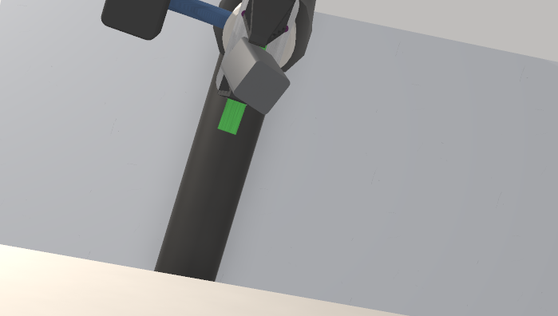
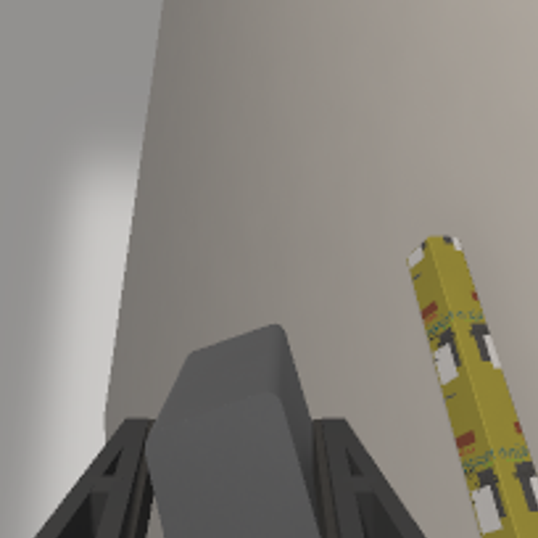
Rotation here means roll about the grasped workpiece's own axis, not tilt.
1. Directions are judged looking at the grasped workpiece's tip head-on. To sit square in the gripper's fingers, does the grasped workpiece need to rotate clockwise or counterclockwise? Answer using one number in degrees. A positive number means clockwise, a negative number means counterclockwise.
-18

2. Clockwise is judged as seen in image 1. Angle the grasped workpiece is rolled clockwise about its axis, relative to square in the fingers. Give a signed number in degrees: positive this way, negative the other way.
18

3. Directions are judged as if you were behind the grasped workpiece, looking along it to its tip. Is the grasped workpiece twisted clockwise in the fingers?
No
